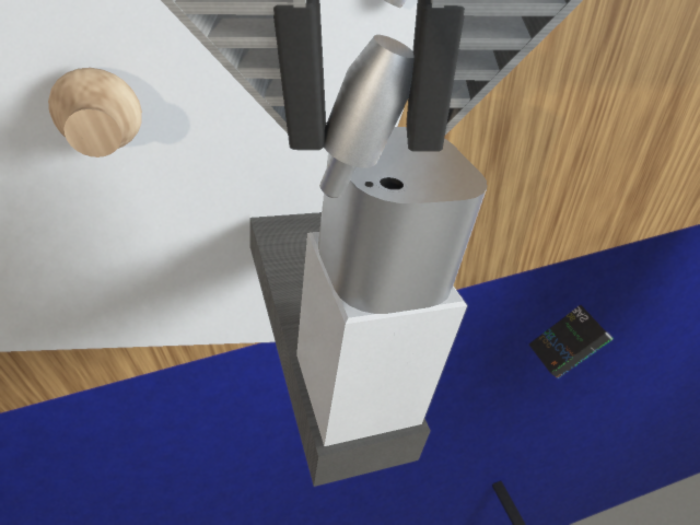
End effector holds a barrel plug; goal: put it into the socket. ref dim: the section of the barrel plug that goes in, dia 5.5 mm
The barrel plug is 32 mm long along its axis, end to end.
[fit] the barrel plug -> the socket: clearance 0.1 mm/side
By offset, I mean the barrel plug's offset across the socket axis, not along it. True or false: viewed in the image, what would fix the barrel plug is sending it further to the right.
True
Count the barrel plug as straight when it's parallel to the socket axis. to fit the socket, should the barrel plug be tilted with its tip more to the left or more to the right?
right
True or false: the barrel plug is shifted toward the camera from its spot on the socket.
True
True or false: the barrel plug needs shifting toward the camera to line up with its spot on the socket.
False
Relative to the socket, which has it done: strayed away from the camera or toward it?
toward
